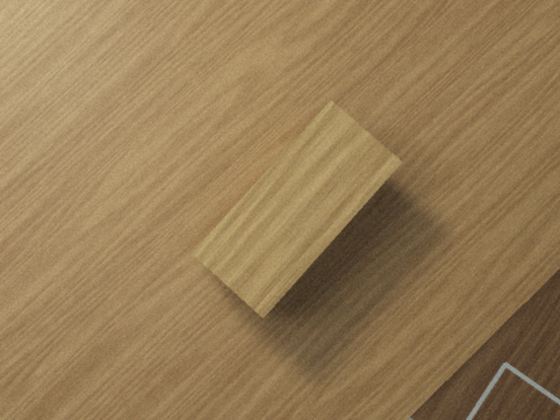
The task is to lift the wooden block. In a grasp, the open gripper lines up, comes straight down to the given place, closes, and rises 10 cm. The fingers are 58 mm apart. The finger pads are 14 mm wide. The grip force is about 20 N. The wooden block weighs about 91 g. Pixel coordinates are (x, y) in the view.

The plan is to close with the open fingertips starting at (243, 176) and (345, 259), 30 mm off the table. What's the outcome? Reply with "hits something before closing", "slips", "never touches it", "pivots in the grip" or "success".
success
